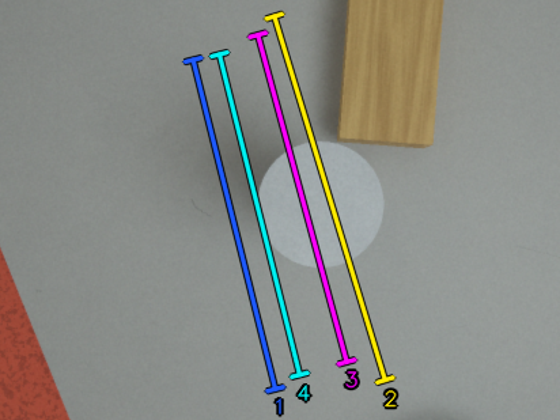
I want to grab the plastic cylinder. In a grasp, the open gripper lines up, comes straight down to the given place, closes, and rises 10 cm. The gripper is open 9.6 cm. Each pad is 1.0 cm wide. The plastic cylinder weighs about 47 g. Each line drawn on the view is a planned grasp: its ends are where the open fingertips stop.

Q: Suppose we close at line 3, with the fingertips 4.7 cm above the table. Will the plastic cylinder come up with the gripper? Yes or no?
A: Yes
